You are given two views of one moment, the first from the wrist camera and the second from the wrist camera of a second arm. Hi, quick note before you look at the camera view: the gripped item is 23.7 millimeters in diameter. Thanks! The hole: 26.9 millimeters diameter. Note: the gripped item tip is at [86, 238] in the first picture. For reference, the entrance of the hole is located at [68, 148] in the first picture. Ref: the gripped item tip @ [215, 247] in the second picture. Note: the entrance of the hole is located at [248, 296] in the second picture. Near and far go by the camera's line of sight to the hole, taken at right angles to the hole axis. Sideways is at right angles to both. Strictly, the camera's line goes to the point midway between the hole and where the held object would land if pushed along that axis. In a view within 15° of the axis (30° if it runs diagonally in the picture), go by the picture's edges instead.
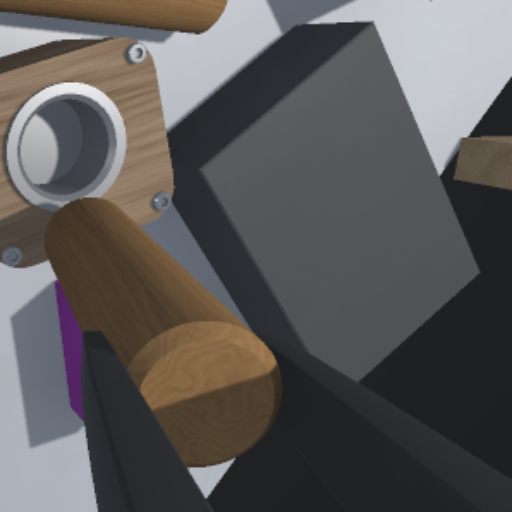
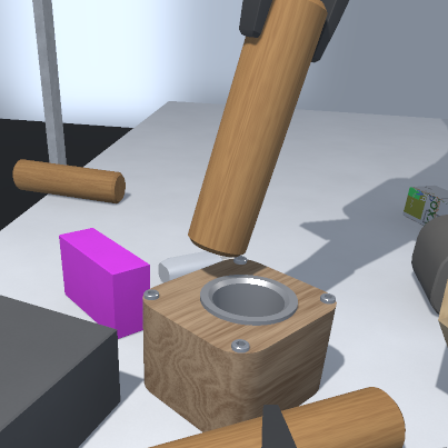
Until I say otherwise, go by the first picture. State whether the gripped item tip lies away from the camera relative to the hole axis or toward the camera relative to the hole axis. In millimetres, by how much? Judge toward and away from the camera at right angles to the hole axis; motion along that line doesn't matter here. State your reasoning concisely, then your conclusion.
The first picture: tip at [86, 238], hole at [68, 148]
The second picture: tip at [215, 247], hole at [248, 296]
Let g be the gap along the axis, d the offset away from the first picture's camera, and s the offset downward in the first picture
s ≈ 20.3 mm
In the first picture it looks 12.5 mm out along the axis: 0.45 g + 0.89 d - 0.11 s = 12.5
In the second picture it looks 17.6 mm out along the axis: 0.88 g - 0.09 d + 0.46 s = 17.6
Solving: g = 10.5 mm, d = 11.2 mm
Final answer: Away, 11.2 mm
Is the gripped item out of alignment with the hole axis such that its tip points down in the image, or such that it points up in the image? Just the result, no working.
Up
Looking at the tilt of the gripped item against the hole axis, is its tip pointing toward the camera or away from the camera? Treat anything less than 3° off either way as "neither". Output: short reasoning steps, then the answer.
Tip at [86, 238]
50 mm back along its center line: [135, 306]
If it were straight, that would be at [202, 303]
The difference has a component of 51.7 px toward the camera
At about 4.11 px/mm, that's 51.7 / 4.11 = 12.6 mm
Its back end leans asin(12.6 / 50) = 15° that way, so its tip points away from the camera
Final answer: Away
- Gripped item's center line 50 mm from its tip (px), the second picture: [257, 115]
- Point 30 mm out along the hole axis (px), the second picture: [257, 218]
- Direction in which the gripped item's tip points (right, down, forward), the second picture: [-0.28, 0.88, 0.38]
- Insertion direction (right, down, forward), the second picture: [-0.04, 0.86, 0.51]
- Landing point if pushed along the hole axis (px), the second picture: [213, 271]
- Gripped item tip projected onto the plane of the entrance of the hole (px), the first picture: [69, 228]
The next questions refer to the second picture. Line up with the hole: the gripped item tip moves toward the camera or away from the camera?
Toward
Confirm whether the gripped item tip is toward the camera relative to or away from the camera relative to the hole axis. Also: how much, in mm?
Away, 18.3 mm
